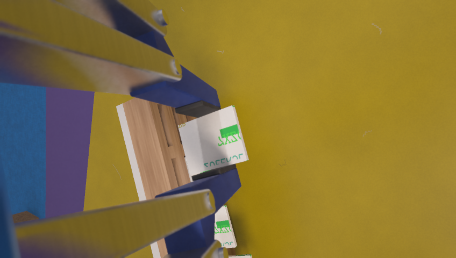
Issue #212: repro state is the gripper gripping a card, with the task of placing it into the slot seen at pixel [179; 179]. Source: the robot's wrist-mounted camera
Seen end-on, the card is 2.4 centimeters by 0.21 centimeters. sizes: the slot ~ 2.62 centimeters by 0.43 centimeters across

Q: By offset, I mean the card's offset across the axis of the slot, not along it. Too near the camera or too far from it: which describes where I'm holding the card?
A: Too near the camera.

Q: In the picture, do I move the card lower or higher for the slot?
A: Move it lower in the picture.

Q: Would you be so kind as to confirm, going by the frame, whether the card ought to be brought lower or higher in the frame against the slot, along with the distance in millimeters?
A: Lower, 14.3 mm
